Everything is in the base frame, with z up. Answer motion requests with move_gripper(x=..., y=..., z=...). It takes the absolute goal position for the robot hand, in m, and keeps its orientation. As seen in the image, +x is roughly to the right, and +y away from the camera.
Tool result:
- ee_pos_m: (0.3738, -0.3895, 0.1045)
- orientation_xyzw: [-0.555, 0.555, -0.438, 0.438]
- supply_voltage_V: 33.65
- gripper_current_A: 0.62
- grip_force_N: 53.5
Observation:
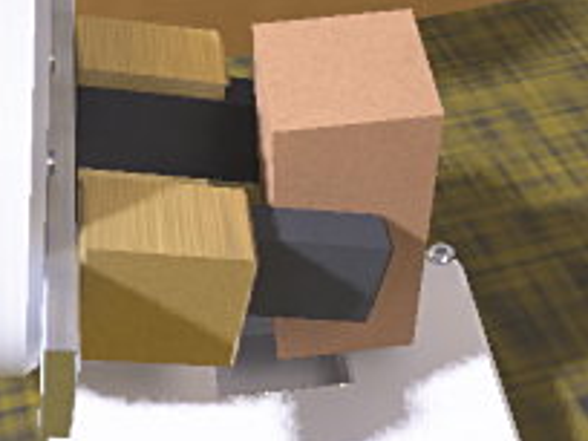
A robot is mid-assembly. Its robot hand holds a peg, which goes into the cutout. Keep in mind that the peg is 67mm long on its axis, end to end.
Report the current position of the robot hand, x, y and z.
(0.3738, -0.3895, 0.1045)
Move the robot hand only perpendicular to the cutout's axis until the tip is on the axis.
move_gripper(x=0.3588, y=-0.3902, z=0.1045)
